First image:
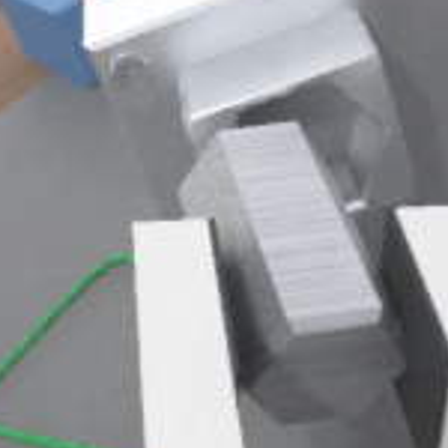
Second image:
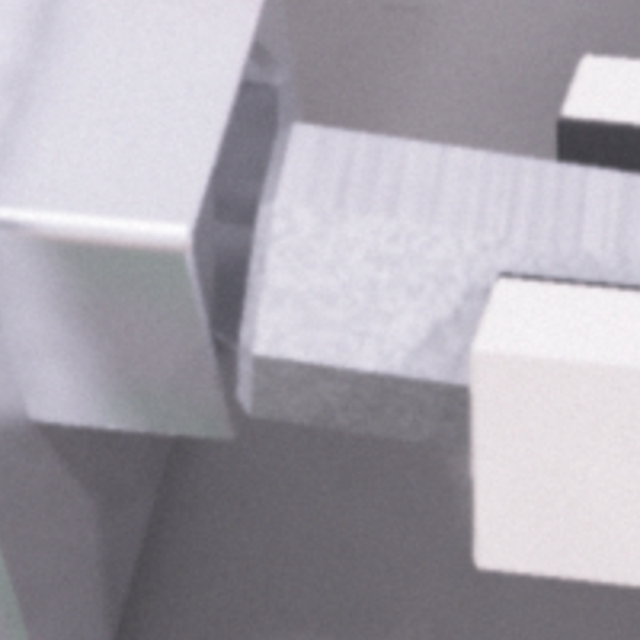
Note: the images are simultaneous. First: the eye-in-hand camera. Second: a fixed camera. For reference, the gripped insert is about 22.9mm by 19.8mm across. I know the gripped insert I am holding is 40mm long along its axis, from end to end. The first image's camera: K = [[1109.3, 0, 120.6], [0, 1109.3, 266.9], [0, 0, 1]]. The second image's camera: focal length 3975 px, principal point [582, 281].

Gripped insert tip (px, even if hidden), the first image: [251, 175]
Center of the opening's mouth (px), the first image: [303, 159]
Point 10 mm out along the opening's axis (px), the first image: [314, 195]
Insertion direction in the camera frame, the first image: [-0.02, -0.58, 0.81]
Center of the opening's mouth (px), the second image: [255, 202]
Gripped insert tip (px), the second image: [256, 267]
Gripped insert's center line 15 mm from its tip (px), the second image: [449, 296]
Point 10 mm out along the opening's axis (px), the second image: [379, 214]
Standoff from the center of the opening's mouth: 2.1 mm
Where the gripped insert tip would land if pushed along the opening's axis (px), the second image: [229, 265]
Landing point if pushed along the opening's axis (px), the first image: [250, 167]

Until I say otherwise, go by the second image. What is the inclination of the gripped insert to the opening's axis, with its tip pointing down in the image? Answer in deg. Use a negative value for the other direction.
-3

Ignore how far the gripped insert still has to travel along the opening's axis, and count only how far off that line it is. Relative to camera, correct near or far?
Far

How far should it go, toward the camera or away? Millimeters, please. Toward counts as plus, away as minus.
-6.1 mm

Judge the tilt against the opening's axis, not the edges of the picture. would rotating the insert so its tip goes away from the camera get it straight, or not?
yes

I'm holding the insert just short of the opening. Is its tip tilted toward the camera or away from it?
Toward the camera.

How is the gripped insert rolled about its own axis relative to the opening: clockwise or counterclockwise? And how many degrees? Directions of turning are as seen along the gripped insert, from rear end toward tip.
Clockwise, 19°
